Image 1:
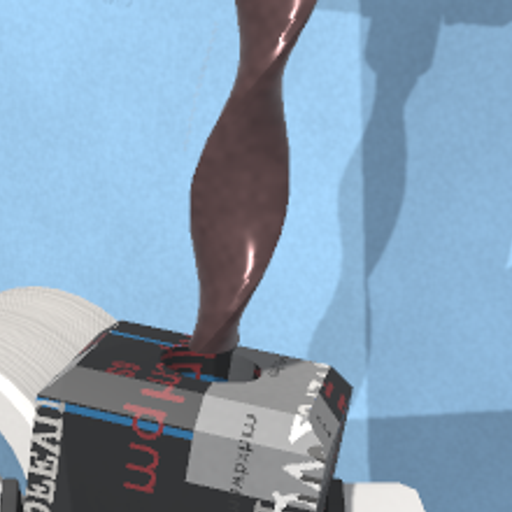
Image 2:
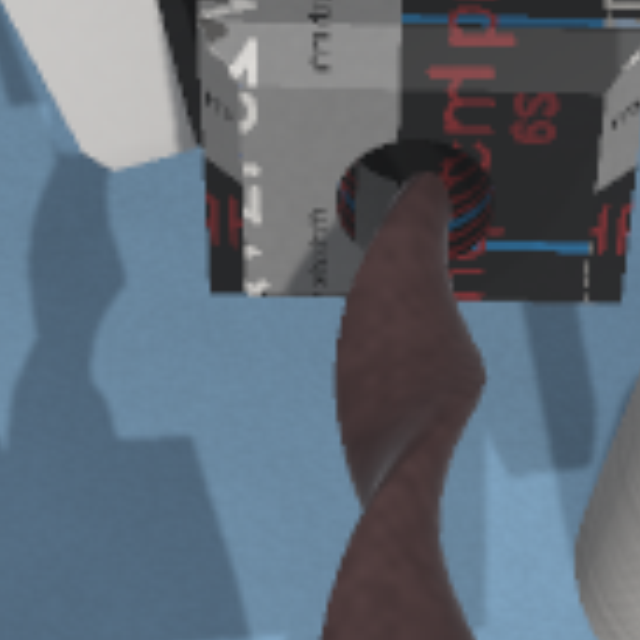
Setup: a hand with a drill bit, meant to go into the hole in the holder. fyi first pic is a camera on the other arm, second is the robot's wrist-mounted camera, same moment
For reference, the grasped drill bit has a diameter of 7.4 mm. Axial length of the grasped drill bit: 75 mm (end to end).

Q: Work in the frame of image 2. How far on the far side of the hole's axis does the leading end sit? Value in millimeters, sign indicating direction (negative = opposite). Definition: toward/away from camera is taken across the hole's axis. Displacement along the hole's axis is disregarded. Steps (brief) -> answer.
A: Image 2: leading end at (415, 228), hole at (416, 203)
Image 1: leading end at (214, 342), hole at (210, 364)
Let g be the gap along the axis, d the offset away from image 2's camera, and s the offset to the right in image 2
s ≈ 0.0 mm
In image 2 it looks 1.2 mm out along the axis: 0.66 g + 0.75 d = 1.2
In image 1 it looks 1.7 mm out along the axis: 0.95 g + 0.31 d + 0.05 s = 1.7
Solving: g = 1.8 mm, d = 0.0 mm
Answer: 0.0
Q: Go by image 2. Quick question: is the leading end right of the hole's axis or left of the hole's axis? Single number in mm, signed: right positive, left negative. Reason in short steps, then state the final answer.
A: Leading end at (415, 228), hole at (416, 203)
Gap along the axis ≈ 1.8 mm
Pushed straight in, it lands at (416, 203)
Its miss has a component of 0.0 px right
Scale that way ≈ 19.72 px/mm
Offset = 0.0 / 19.72 = 0.0 mm
Answer: 0.0
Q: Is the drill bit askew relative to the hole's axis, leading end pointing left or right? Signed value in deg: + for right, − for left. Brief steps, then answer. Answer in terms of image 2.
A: Leading end at (415, 228)
20 mm back along its center line: (405, 521)
If it were straight, that would be at (405, 521)
The difference has a component of 0.0 px right
At about 21.43 px/mm, that's 0.0 / 21.43 = 0.0 mm
Its rear end leans asin(0.0 / 20) = 0° that way
Answer: 0
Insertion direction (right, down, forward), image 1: [-0.15, 0.89, 0.44]
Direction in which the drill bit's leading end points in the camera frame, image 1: [-0.15, 0.89, 0.44]
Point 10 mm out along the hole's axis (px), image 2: (411, 343)
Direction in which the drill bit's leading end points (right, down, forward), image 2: [0.04, -0.84, 0.54]
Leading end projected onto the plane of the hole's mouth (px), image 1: (210, 364)
